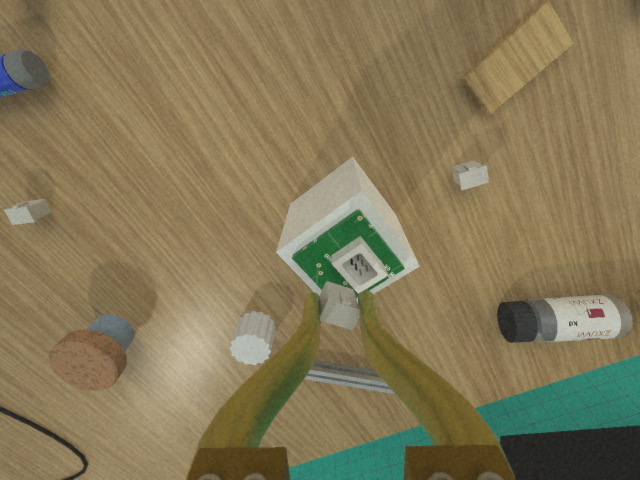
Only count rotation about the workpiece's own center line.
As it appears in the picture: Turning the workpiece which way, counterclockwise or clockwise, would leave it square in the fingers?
counterclockwise
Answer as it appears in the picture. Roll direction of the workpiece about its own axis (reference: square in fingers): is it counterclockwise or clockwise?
clockwise
